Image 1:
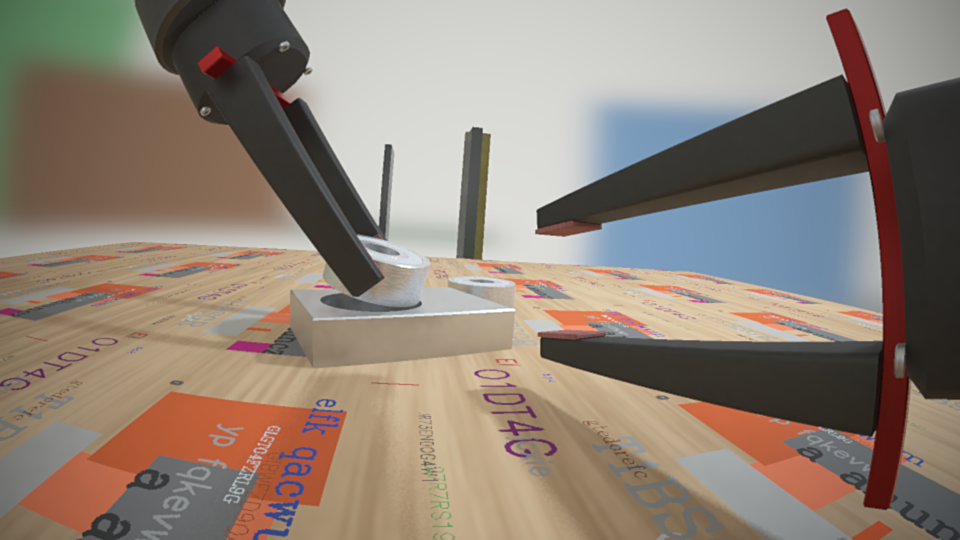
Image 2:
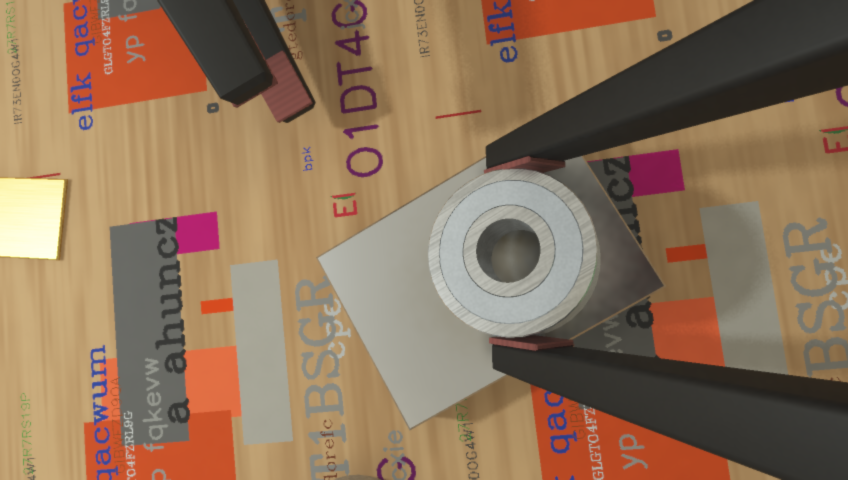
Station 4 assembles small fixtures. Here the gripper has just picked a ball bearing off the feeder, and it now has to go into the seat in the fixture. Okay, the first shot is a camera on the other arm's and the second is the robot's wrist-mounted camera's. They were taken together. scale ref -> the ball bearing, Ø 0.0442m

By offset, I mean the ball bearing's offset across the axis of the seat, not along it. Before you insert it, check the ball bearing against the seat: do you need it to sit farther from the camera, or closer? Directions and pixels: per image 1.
Closer

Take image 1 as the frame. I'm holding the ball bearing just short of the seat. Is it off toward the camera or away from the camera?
It's off away from the camera.

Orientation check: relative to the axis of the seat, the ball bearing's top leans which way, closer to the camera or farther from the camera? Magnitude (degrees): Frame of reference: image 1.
Closer, 8°

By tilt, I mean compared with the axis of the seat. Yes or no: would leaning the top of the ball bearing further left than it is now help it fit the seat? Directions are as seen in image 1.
yes
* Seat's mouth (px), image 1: [371, 300]
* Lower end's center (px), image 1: [371, 286]
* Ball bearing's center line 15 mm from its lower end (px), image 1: [380, 253]
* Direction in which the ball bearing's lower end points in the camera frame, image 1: [-0.31, 0.94, 0.17]
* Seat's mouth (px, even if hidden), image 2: [515, 247]
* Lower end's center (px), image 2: [519, 258]
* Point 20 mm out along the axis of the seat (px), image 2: [519, 242]
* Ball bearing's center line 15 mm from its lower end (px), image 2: [509, 251]
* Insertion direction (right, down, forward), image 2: [0.13, 0.08, 0.99]
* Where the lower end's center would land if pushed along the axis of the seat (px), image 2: [518, 259]
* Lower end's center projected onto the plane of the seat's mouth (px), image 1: [371, 299]
